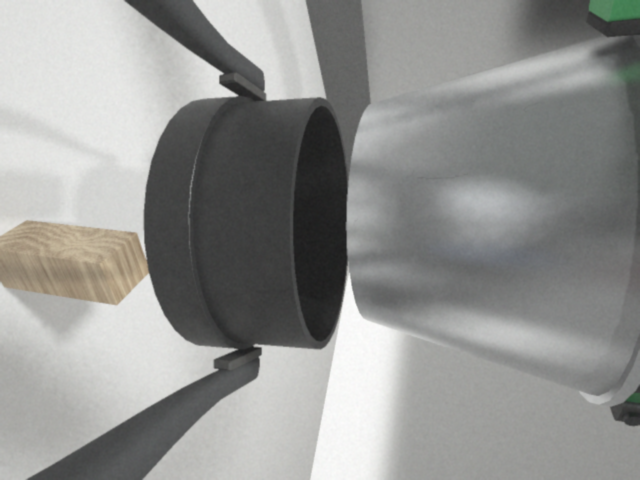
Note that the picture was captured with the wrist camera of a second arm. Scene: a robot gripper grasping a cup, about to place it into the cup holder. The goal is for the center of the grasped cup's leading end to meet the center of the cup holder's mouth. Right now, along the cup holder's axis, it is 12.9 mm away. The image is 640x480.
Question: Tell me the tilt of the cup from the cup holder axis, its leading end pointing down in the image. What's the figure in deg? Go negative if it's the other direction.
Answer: -1
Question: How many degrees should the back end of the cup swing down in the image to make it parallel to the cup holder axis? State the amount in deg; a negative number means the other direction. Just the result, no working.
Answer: -1
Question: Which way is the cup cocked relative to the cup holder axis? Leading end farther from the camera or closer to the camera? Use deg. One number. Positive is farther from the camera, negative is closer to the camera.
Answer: 6
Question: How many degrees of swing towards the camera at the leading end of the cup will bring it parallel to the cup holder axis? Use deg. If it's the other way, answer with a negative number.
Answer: 6
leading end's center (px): (376, 213)
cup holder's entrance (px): (328, 224)
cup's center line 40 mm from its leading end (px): (553, 217)
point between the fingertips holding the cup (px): (551, 217)
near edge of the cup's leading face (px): (346, 211)
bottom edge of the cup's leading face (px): (373, 318)
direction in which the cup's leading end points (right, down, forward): [-0.94, -0.04, 0.33]
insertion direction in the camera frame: [-0.97, -0.02, 0.24]
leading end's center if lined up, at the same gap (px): (377, 225)
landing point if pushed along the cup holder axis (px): (327, 213)
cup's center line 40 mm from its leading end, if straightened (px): (549, 214)
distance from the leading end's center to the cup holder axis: 3.2 mm
